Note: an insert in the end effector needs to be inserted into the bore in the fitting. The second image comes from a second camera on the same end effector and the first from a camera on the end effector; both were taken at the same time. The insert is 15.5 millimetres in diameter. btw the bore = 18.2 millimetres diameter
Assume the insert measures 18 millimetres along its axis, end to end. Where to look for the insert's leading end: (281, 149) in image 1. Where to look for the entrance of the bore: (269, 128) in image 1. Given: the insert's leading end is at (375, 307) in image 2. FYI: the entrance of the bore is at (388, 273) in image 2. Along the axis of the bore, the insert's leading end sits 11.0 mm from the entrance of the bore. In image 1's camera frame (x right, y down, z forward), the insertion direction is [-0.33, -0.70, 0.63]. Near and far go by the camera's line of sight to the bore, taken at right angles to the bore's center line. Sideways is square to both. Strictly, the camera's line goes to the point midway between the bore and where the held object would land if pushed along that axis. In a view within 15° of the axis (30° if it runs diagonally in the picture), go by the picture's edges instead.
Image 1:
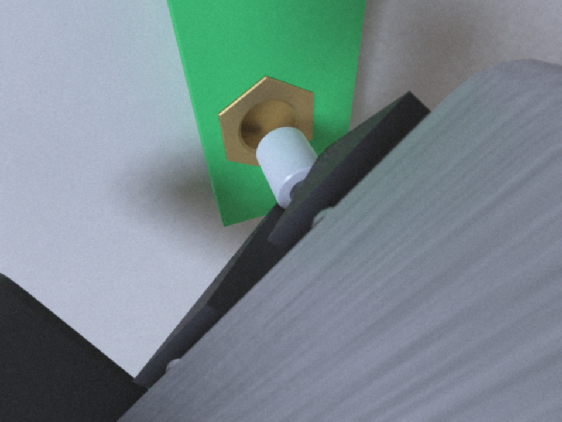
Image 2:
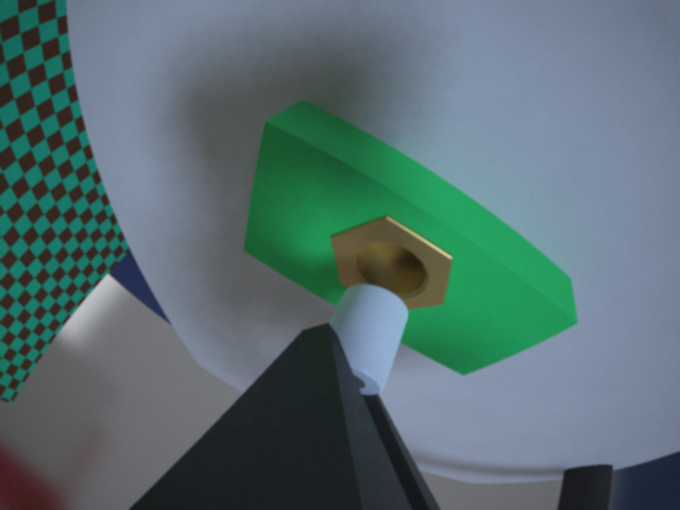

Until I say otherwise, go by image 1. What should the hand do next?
It's lined up and straight, so guide it straight in.
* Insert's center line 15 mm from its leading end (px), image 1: (300, 182)
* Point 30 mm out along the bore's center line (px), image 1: (305, 192)
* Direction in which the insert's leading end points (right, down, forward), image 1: [-0.33, -0.70, 0.63]
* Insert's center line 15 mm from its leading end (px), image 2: (350, 364)
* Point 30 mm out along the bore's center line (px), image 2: (343, 381)
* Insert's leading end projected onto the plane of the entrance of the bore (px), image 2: (388, 273)
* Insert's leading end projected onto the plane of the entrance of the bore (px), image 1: (269, 128)
